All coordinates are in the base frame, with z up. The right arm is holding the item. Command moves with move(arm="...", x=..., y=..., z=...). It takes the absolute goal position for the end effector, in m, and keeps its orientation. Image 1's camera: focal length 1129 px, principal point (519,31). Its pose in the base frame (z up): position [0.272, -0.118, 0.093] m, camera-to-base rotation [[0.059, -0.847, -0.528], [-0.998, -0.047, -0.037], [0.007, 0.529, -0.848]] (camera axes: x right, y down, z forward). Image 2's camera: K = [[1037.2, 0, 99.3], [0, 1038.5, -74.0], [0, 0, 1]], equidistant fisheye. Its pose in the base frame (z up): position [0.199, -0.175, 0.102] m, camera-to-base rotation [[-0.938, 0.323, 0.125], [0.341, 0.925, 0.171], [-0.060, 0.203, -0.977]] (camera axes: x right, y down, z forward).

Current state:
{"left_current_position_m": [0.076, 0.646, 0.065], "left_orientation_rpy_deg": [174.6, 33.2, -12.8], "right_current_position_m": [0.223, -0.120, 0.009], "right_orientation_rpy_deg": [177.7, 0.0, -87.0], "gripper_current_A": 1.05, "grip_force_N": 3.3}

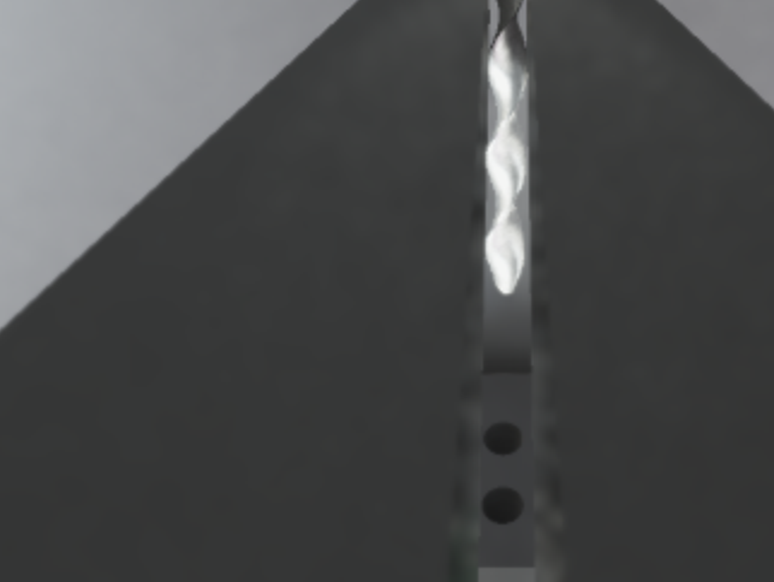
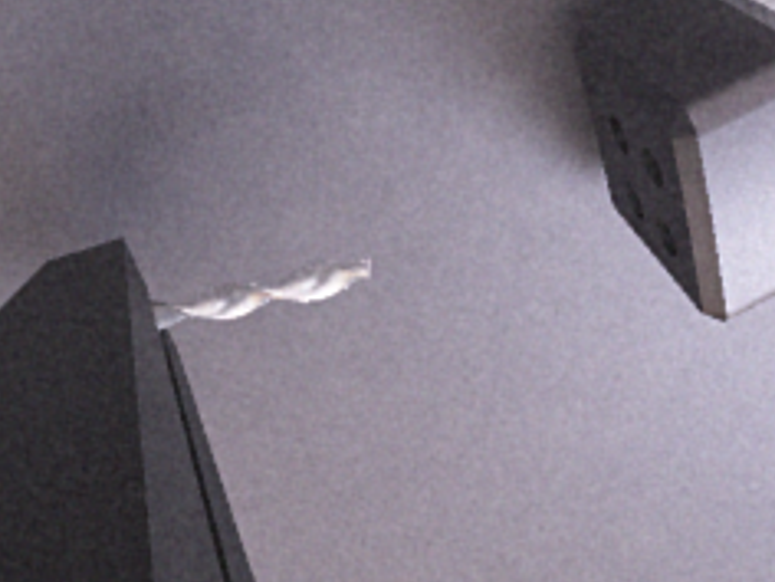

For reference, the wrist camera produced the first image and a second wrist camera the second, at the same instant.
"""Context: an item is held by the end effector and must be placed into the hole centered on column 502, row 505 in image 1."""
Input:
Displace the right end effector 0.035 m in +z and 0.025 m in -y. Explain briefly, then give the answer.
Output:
Now at [0.223, -0.120, 0.009]
Move by [0.000, -0.025, 0.035]
x: 0.223 + 0.000 = 0.223
y: -0.120 - 0.025 = -0.145
z: 0.009 + 0.035 = 0.044
So: move(arm="right", x=0.223, y=-0.145, z=0.044)

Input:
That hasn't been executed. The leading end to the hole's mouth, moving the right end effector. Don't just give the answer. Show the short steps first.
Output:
Now at [0.223, -0.120, 0.009]
Move by [-0.028, -0.001, 0.003]
x: 0.223 - 0.028 = 0.195
y: -0.120 - 0.001 = -0.121
z: 0.009 + 0.003 = 0.012
So: move(arm="right", x=0.195, y=-0.121, z=0.012)
